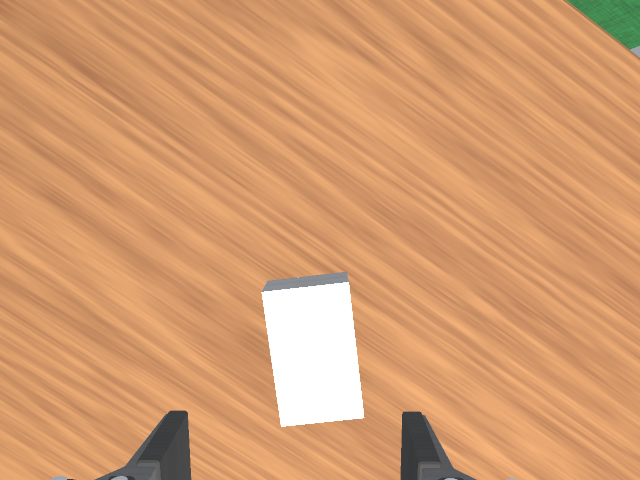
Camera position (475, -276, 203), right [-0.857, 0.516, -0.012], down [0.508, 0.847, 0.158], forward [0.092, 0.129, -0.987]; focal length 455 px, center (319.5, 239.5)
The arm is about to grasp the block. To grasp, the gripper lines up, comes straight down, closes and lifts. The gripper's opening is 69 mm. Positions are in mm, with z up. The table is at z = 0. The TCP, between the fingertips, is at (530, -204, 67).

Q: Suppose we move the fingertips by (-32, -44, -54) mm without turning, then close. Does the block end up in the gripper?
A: No
